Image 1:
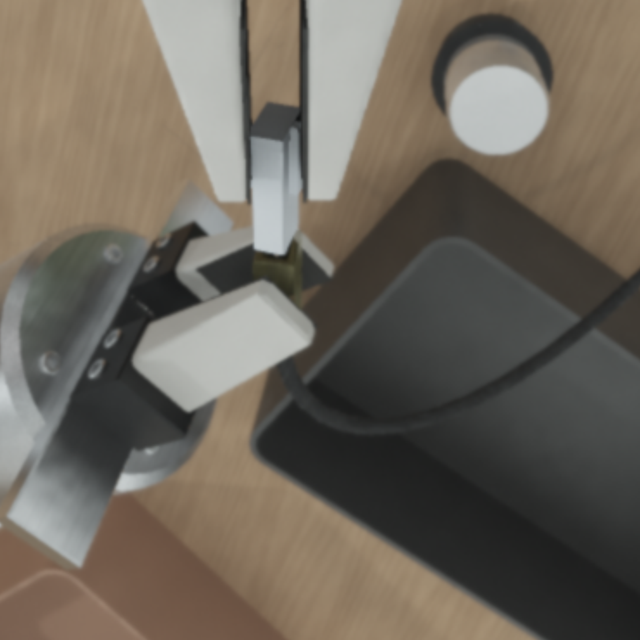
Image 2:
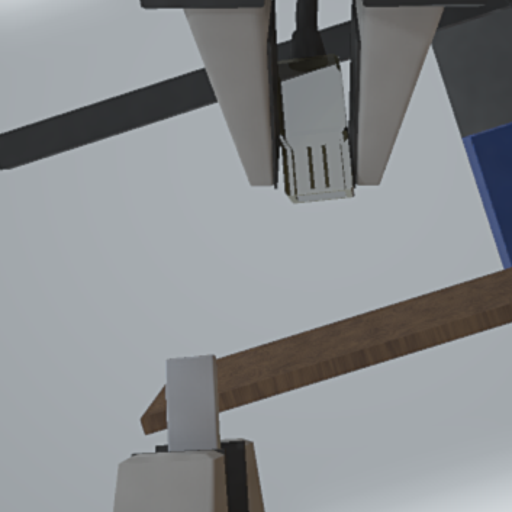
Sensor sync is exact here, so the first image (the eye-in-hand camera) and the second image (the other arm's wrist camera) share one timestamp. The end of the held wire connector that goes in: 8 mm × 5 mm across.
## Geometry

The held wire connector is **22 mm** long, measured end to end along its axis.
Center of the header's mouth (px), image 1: (277, 245)
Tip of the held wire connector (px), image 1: (276, 237)
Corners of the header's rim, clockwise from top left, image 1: (268, 230), (294, 232), (287, 260), (260, 257)
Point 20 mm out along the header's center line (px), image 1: (276, 164)
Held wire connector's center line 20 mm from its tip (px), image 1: (274, 133)
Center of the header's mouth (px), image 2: (321, 196)
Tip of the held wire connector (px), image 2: (190, 356)
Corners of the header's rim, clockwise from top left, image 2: (294, 196), (344, 190), (346, 197), (298, 202)
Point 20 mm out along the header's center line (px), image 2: (332, 318)
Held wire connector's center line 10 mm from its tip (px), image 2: (193, 419)
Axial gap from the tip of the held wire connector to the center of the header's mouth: 23.9 mm
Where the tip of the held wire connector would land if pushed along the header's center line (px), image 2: (185, 216)
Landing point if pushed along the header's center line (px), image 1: (279, 339)
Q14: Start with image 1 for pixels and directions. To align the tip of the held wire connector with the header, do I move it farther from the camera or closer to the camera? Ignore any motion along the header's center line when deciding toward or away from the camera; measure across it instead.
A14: Farther
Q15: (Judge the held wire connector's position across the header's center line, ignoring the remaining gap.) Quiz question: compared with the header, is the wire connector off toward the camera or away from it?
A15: Toward it
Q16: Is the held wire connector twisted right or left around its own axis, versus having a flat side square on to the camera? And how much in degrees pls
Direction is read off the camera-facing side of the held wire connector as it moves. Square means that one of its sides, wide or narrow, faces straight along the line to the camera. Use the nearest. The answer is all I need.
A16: Left, 19 deg
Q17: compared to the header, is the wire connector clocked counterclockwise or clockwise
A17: clockwise
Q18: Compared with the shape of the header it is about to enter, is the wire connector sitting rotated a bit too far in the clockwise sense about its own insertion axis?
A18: Yes
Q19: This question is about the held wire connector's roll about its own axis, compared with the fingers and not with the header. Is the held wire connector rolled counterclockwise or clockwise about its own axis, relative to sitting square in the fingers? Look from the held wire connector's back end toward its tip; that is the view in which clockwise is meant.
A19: Clockwise
